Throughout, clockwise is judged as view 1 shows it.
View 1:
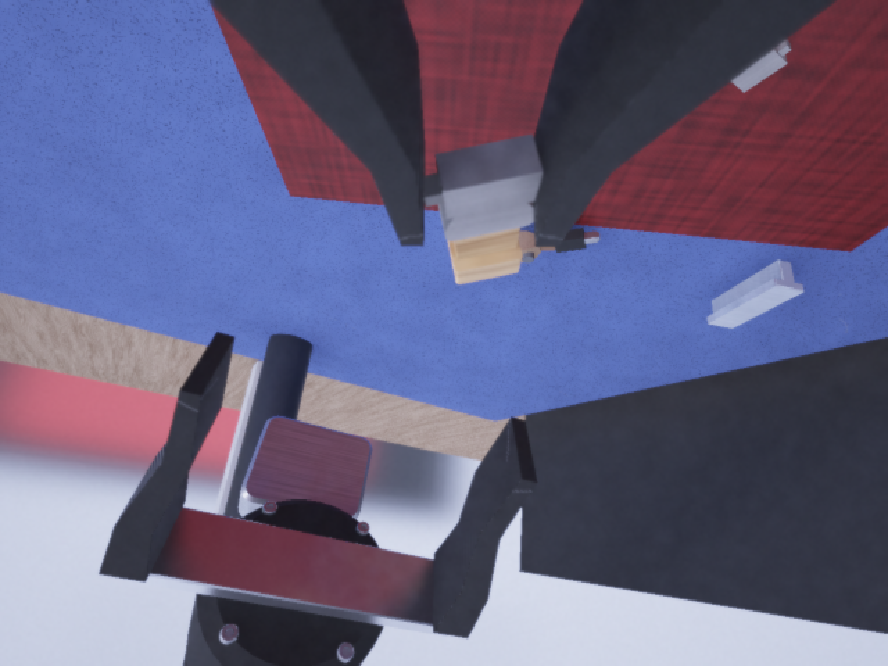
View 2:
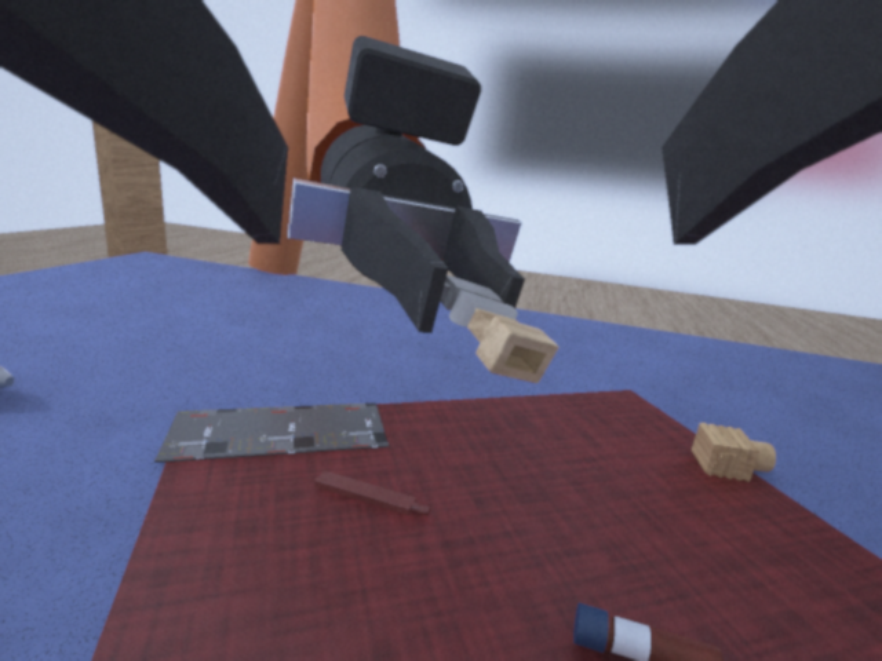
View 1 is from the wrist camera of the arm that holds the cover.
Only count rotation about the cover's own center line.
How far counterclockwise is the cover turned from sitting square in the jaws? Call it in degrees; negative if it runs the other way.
+11

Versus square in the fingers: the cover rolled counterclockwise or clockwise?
counterclockwise
